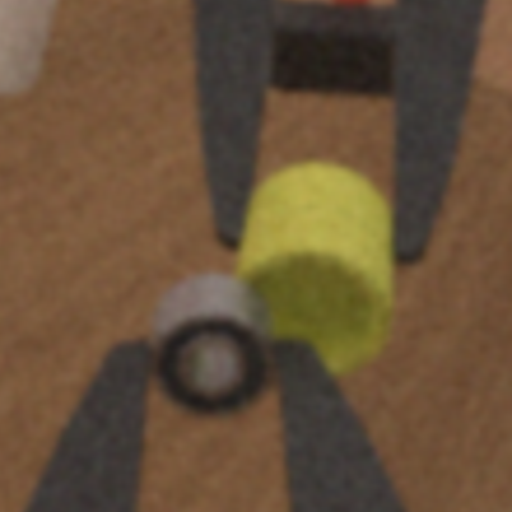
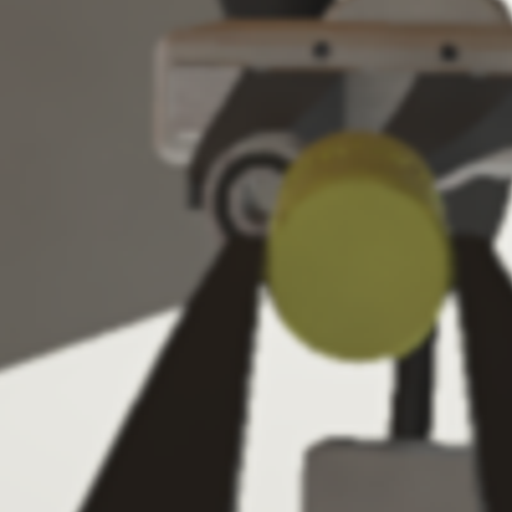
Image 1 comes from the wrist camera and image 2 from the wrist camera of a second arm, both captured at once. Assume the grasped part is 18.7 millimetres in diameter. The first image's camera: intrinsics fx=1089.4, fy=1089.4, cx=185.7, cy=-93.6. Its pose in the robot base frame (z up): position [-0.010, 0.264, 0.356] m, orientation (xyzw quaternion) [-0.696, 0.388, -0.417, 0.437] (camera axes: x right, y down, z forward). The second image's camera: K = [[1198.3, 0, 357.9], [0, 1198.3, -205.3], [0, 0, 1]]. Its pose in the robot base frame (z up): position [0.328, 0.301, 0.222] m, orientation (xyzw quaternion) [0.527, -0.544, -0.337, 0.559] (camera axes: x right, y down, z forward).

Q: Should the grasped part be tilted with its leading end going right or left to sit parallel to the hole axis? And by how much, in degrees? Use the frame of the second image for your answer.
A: 10° right
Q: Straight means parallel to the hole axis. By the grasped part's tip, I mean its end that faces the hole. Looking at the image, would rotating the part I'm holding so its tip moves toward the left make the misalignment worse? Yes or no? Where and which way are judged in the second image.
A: Yes
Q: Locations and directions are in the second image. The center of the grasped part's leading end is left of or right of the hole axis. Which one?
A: left
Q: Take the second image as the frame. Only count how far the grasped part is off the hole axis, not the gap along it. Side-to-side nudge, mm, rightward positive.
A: 14.8 mm
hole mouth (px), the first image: (310, 315)
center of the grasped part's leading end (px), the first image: (211, 327)
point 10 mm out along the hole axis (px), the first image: (305, 362)
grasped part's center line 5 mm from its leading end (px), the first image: (212, 348)
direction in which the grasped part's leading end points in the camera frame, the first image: [0.01, -0.25, 0.97]
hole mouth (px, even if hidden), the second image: (358, 213)
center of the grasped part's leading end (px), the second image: (261, 202)
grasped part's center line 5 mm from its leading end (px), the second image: (269, 196)
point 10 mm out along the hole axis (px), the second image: (358, 194)
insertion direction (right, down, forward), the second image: [0.00, -0.04, -1.00]
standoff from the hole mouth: 4.6 mm
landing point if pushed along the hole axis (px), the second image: (259, 211)
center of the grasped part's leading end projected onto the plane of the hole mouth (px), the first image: (216, 307)
